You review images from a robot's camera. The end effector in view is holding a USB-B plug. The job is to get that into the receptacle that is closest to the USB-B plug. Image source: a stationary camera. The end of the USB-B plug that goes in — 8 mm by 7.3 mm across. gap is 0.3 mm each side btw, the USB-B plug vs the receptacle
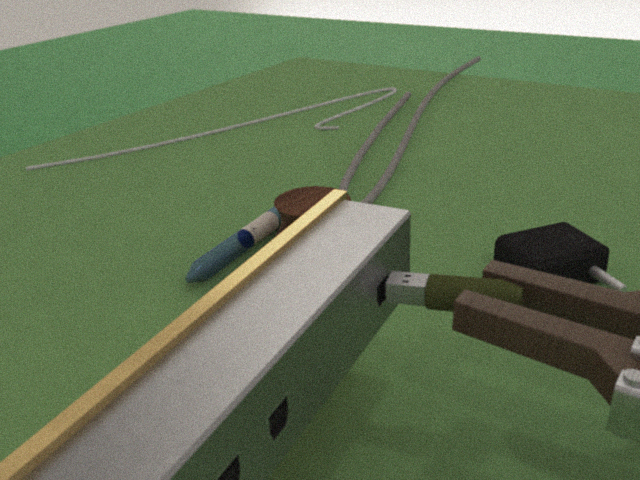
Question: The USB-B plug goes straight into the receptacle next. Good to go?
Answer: Not yet. Swing the USB-B plug's tail end 6.6° toward the bottom of the picture and 6.2° nearer to the camera, pivoting on its tip. Move the USB-B plug 1.5 mm toward the bottom of the picture and 1.6 mm nearer to the camera. Then guide it straight in.
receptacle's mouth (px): (382, 291)
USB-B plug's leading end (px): (388, 287)
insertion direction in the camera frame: [-0.89, -0.17, 0.42]
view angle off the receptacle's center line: 70.9°
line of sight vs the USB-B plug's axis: 77.6°
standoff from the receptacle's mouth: 1.1 mm
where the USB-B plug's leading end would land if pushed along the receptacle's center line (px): (385, 287)
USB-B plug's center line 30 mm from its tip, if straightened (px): (486, 308)
